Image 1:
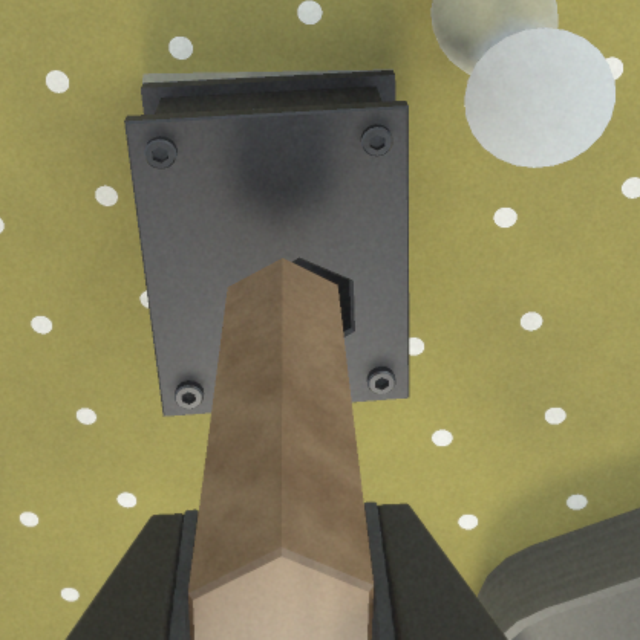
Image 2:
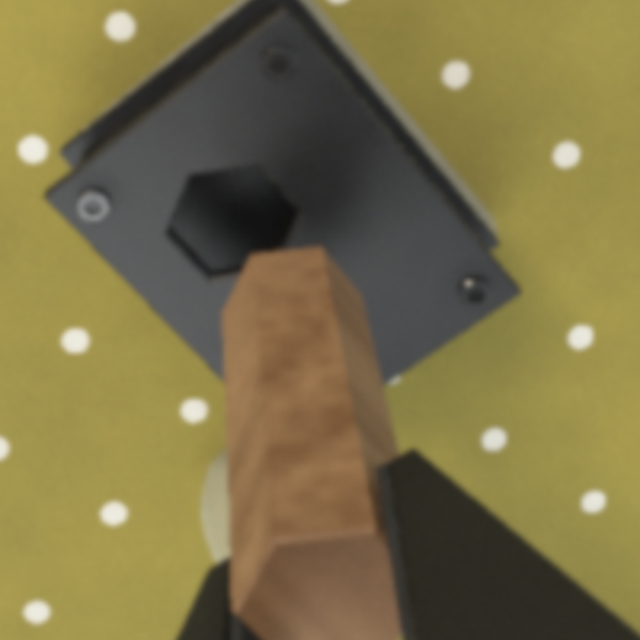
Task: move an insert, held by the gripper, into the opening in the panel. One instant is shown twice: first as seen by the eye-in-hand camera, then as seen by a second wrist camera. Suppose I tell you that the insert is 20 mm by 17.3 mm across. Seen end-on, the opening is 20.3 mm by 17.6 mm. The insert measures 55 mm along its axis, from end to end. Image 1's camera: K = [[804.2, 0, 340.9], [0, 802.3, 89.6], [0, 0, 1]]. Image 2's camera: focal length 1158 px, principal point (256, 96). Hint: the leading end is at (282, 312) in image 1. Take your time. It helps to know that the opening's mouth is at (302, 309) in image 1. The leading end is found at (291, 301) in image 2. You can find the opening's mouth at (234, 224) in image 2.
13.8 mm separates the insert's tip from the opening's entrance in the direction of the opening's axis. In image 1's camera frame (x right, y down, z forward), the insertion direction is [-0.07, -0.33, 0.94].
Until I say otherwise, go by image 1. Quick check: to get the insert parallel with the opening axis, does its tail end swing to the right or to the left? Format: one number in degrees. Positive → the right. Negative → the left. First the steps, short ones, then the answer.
Leading end at (282, 312)
50 mm back along its center line: (281, 586)
If it were straight, that would be at (284, 602)
The difference has a component of 1.9 px to the left
At about 9.91 px/mm, that's 1.9 / 9.91 = 0.2 mm
Its tail end leans asin(0.2 / 50) = 0° that way
=> 0
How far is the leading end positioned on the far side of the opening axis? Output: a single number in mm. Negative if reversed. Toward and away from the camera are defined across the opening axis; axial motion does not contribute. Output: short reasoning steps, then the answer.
Image 1: leading end at (282, 312), opening at (302, 309)
Image 2: leading end at (291, 301), opening at (234, 224)
Let g be the gap along the axis, d the offset away from image 1's camera, and s the offset to the right in image 1
s ≈ -3.3 mm
In image 1 it looks 0.2 mm out along the axis: 0.57 g + 0.82 d + 0.02 s = 0.2
In image 2 it looks 10.9 mm out along the axis: 0.45 g - 0.7 d + 0.55 s = 10.9
Solving: g = 13.8 mm, d = -9.3 mm
=> -9.3
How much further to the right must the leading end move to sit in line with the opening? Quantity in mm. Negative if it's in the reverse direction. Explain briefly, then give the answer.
Leading end at (282, 312), opening at (302, 309)
Gap along the axis ≈ 13.8 mm
Pushed straight in, it lands at (282, 265)
Its miss has a component of 18.4 px to the left
Scale that way ≈ 5.62 px/mm
Offset = 18.4 / 5.62 = 3.3 mm
=> 3.3
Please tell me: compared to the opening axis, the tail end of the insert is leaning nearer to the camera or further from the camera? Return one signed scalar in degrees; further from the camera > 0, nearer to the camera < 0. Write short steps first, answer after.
Leading end at (282, 312)
50 mm back along its center line: (281, 586)
If it were straight, that would be at (284, 602)
The difference has a component of 15.7 px nearer to the camera
At about 7.21 px/mm, that's 15.7 / 7.21 = 2.2 mm
Its tail end leans asin(2.2 / 50) = 3° that way, so its leading end points further from the camera
=> -3
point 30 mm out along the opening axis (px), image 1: (307, 431)
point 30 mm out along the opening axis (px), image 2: (233, 330)
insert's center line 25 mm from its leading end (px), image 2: (306, 411)
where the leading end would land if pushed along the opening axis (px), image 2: (287, 255)
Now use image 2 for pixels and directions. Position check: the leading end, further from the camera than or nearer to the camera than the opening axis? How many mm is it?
5.7 mm further
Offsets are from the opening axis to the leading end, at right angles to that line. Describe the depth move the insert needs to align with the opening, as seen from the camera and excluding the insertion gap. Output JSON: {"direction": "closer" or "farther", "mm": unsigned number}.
{"direction": "closer", "mm": 5.7}
